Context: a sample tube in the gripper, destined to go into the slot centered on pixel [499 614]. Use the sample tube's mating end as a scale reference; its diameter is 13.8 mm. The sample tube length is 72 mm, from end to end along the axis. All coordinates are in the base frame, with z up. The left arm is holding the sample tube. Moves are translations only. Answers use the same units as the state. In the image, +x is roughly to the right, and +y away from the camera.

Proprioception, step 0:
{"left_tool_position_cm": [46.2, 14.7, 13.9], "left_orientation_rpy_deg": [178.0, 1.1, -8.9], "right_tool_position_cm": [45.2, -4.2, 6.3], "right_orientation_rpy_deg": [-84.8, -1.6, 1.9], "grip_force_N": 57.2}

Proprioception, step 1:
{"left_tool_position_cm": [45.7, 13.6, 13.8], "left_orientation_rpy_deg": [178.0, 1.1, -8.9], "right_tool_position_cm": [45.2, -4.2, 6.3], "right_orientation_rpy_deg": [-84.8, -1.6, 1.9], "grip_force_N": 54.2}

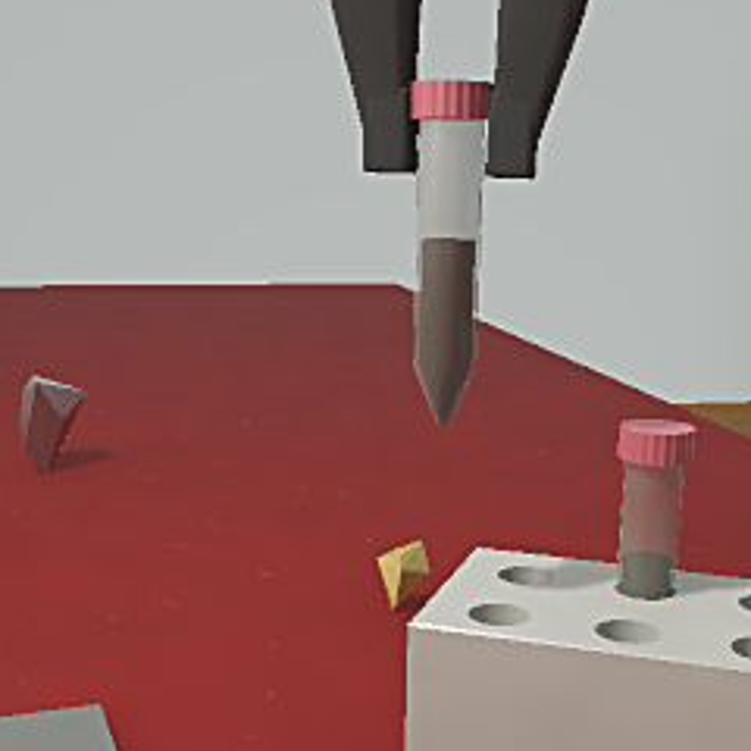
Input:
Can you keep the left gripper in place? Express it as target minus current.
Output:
[0.0, 0.0, 0.0]

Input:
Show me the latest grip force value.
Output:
54.2 N
